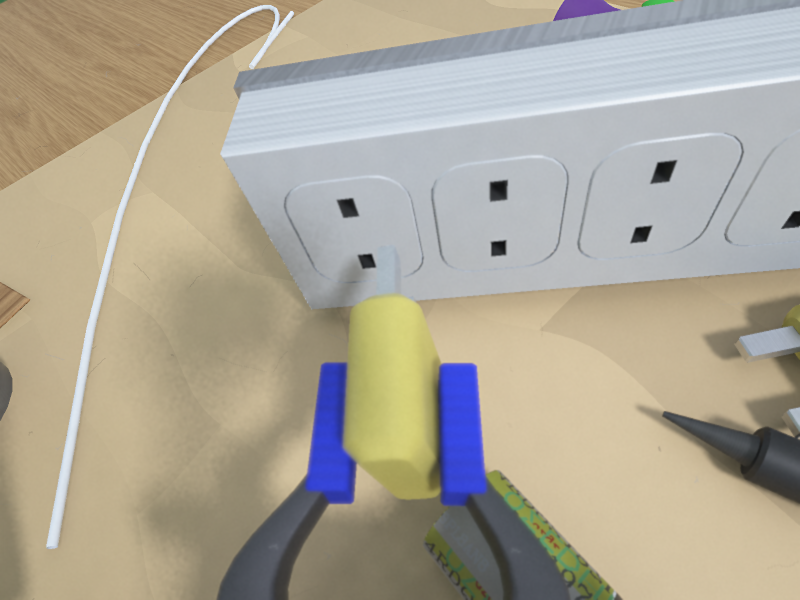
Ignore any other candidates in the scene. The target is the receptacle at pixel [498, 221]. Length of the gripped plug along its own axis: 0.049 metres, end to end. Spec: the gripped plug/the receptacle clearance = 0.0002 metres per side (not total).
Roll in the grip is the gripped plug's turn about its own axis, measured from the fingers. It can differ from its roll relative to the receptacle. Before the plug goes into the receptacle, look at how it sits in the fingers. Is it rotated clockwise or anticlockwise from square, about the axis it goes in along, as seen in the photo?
It's rotated anticlockwise from square.
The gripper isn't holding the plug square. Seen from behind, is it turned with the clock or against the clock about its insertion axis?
It's turned against the clock.
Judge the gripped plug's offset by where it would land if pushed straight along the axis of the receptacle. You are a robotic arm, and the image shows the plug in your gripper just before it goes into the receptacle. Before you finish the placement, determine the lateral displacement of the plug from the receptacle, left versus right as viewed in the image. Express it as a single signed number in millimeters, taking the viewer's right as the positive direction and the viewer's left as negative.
-26 mm
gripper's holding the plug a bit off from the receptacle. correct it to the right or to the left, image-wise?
to the right
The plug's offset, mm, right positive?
-26 mm
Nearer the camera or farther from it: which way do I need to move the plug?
Nearer the camera.
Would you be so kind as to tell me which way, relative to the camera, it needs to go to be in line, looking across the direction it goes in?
Toward the camera
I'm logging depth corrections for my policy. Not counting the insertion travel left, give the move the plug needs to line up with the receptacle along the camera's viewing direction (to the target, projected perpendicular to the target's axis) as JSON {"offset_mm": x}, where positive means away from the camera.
{"offset_mm": -1}
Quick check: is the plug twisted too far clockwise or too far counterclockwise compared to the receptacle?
counterclockwise
